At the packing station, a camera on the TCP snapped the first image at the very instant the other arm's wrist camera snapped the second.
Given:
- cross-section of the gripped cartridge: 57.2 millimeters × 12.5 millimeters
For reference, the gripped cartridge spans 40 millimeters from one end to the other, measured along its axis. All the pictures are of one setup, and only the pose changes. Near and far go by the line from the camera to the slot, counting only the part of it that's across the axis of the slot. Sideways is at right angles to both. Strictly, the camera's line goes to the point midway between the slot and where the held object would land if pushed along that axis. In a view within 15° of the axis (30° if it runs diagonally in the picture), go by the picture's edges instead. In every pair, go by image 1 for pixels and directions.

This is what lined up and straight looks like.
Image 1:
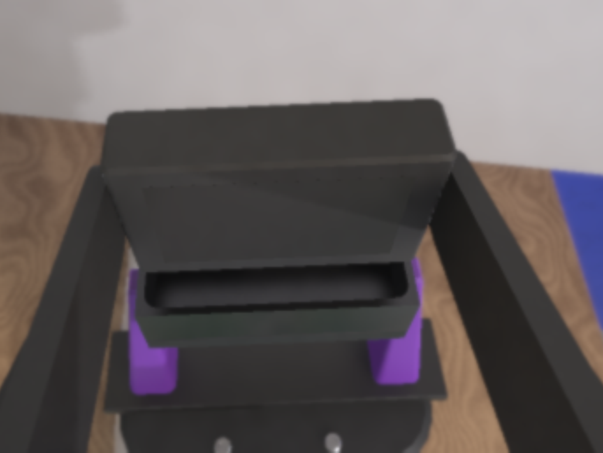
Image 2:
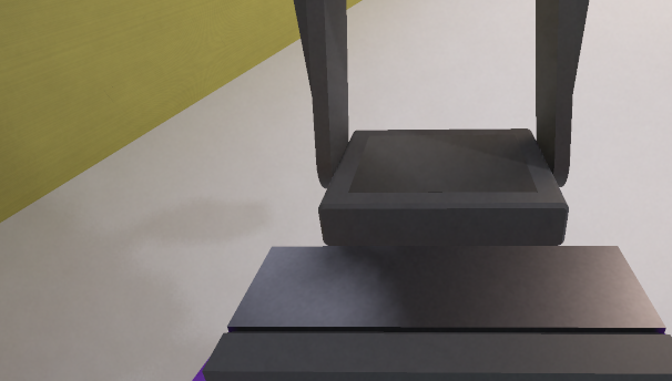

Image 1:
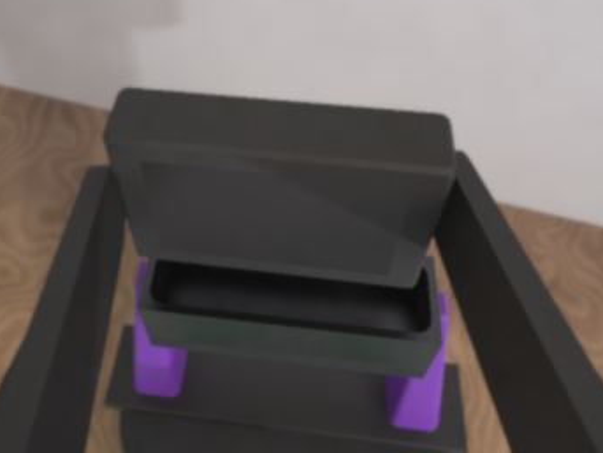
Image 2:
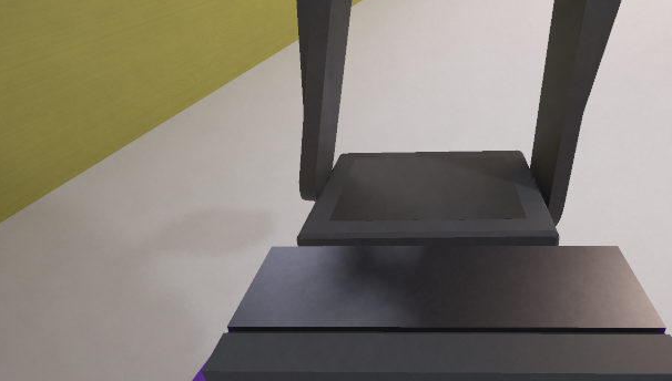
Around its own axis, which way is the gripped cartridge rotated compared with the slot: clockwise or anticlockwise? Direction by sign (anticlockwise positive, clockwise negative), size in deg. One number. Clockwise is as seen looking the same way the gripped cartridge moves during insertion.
-1
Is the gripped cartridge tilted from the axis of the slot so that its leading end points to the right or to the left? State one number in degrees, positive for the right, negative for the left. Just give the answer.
0
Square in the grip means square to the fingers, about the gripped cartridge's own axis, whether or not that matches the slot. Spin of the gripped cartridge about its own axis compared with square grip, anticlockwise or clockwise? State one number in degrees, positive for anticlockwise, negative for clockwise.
-9
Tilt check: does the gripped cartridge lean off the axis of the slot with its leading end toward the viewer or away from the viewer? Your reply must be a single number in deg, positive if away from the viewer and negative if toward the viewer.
-2
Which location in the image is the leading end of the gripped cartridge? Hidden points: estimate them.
(274, 245)

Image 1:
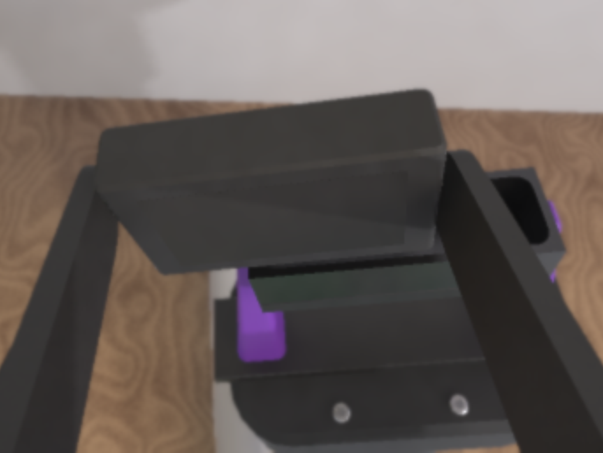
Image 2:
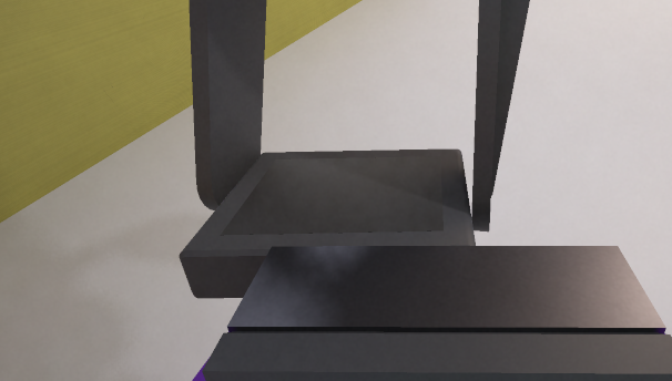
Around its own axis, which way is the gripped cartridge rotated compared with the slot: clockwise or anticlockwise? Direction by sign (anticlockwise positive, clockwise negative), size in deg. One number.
0
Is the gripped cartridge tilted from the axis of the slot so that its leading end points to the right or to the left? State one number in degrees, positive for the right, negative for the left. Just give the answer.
1
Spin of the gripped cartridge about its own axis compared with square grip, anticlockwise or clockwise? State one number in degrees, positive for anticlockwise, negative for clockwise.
0
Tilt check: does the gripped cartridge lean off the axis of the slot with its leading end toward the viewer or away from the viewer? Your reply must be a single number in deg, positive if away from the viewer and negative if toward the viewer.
0
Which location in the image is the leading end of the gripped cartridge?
(290, 235)

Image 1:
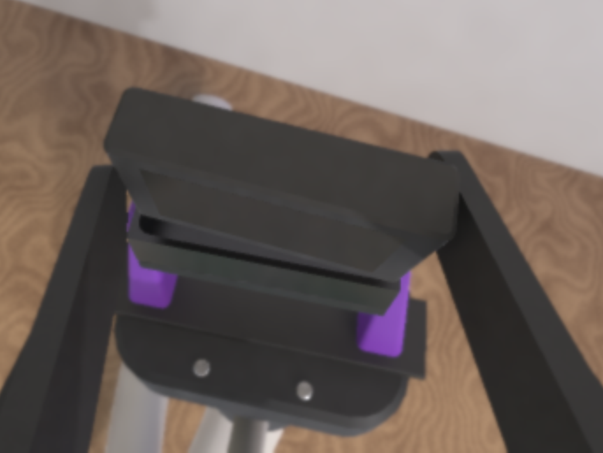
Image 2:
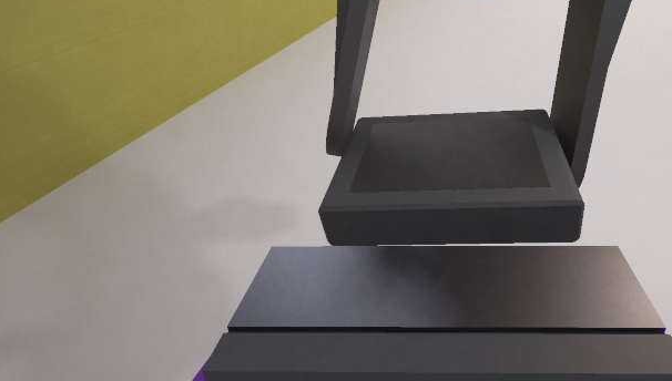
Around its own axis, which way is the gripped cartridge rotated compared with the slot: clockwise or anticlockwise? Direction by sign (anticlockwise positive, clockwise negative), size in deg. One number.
-4
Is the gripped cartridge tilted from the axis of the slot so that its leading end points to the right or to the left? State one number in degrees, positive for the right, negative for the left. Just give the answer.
-1
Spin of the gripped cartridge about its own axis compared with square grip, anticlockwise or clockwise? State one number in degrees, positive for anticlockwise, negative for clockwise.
-17
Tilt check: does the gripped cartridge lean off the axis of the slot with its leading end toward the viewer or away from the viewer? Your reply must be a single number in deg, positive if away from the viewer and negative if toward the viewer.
7
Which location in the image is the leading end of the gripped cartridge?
(270, 219)

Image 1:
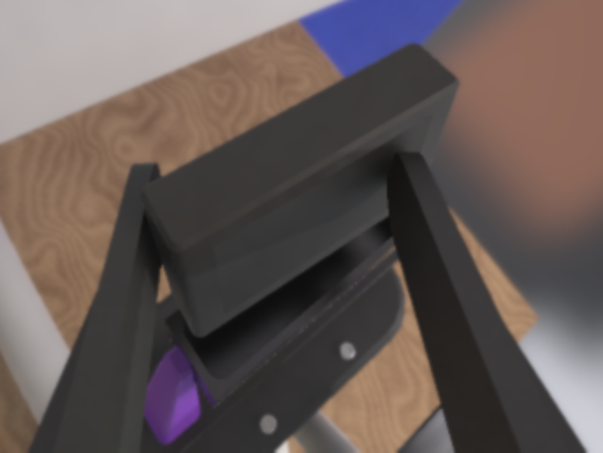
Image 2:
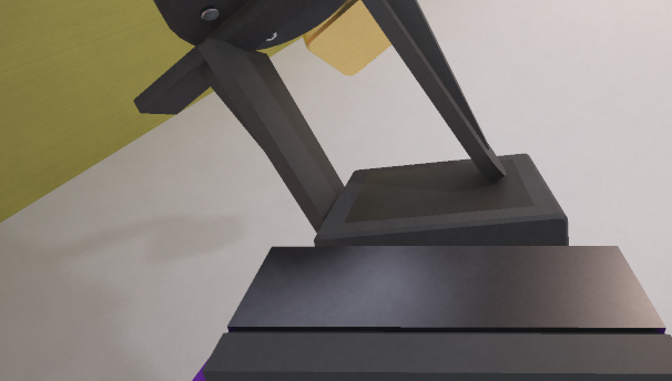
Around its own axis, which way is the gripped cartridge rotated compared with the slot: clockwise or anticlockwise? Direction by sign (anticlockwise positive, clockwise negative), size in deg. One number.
-6
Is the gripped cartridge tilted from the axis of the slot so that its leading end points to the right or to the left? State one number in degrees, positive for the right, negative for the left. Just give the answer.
8
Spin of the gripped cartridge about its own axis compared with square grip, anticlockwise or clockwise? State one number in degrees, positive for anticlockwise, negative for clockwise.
30
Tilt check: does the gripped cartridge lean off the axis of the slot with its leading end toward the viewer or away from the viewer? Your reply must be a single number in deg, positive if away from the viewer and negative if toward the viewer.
-4
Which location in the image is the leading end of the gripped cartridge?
(301, 237)

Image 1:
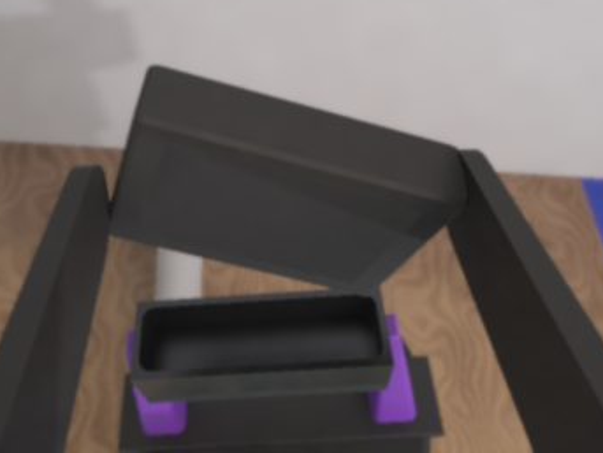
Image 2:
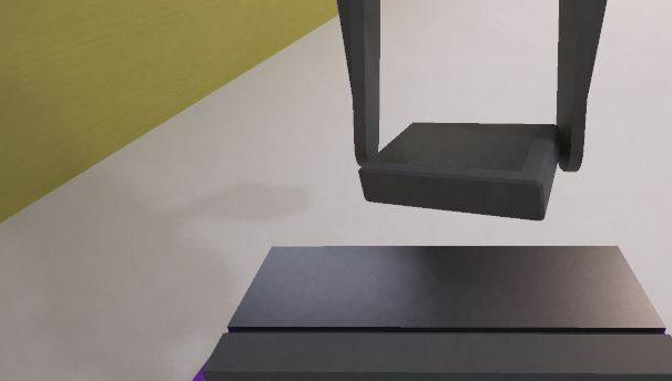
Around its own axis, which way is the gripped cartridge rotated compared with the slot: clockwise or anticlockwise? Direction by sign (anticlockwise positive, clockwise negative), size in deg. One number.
-8
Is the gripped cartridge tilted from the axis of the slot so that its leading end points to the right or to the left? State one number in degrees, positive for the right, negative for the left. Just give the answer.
-21
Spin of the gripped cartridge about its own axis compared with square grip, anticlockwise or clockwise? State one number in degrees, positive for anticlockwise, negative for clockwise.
-8
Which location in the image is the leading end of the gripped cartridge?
(242, 240)
